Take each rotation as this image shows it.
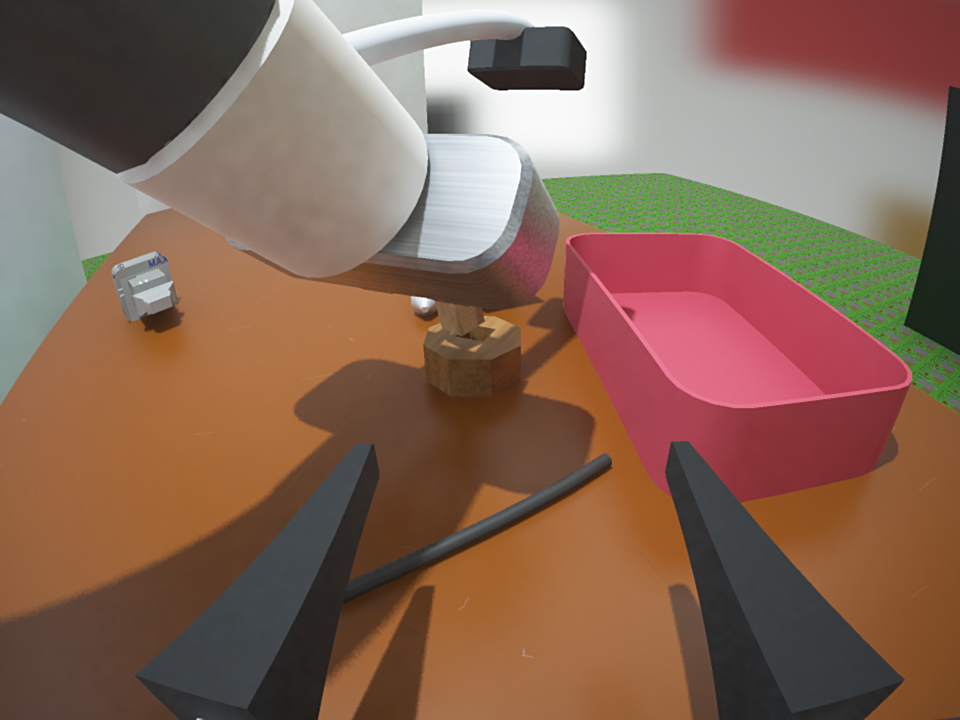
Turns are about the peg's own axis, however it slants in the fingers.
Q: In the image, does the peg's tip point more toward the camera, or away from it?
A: Away

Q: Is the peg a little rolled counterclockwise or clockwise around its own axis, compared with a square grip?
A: Clockwise
